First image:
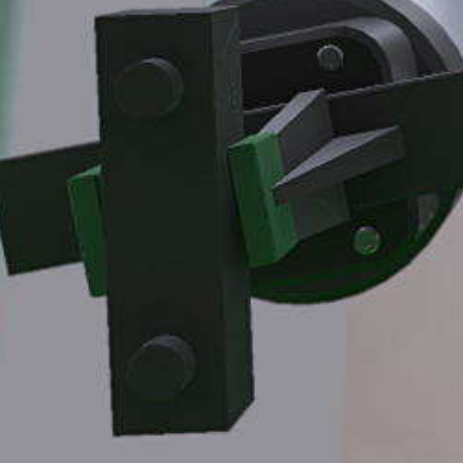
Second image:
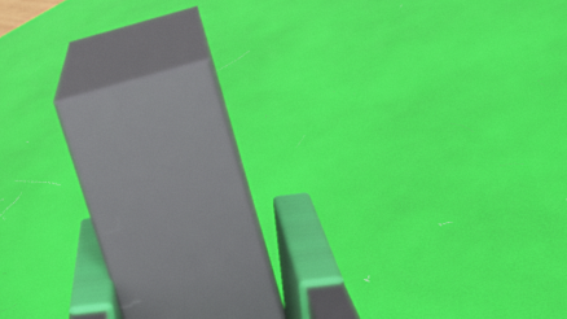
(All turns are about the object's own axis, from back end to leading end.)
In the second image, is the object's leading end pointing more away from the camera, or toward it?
away
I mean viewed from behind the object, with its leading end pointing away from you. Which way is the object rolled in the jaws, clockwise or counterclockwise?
counterclockwise
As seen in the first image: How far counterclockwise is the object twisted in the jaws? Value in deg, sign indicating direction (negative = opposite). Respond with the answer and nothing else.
-9
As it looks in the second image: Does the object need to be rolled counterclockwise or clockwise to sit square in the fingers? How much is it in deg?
clockwise, 9 degrees
